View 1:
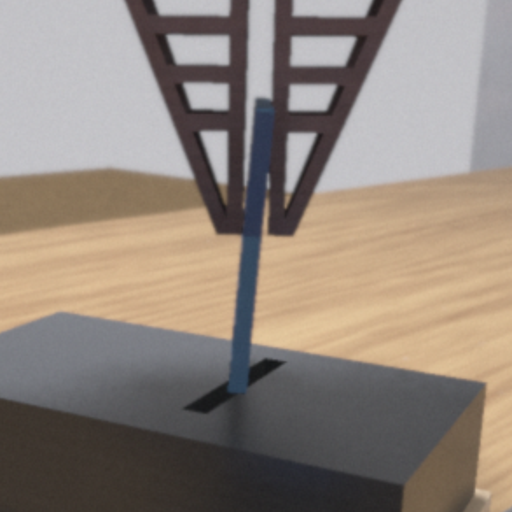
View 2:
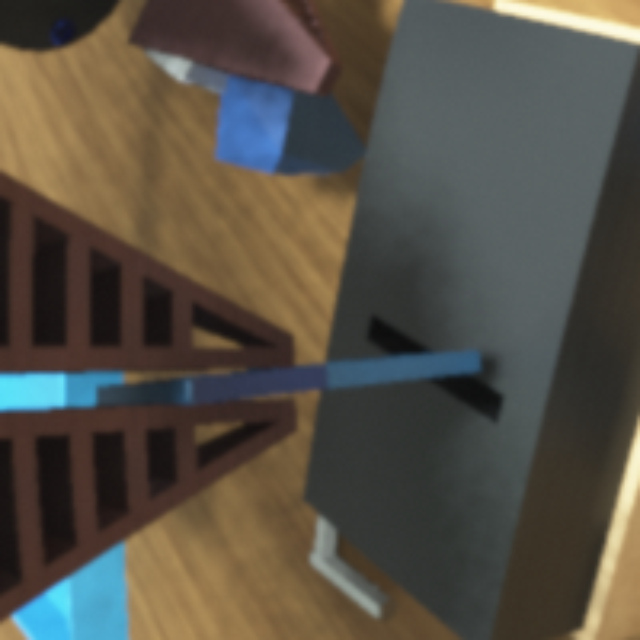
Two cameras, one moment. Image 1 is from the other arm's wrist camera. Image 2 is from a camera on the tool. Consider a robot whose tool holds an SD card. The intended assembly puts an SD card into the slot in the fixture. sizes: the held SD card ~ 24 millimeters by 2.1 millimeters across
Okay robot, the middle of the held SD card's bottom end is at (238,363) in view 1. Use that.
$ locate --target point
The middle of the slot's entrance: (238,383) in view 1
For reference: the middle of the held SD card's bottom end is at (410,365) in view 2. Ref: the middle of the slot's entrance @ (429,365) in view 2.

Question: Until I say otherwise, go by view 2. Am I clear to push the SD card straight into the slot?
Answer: Not yet. Tilt the SD card's tail end 3 deg toward the top of the picture, pivoting on its leading end. Turn it 24 deg clockwise, as seen from its tail end. Then guide it straight in.
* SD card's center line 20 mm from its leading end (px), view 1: (254,204)
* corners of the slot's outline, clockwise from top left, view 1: (180,409), (265,357), (287,361), (206,414)
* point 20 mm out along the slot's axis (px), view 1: (246,225)
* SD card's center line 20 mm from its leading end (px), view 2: (248,382)
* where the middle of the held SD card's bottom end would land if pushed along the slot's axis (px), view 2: (429,364)
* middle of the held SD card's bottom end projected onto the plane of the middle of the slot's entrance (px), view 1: (237,383)

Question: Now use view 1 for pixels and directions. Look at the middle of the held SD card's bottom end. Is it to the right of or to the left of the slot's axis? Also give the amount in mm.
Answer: 0 mm
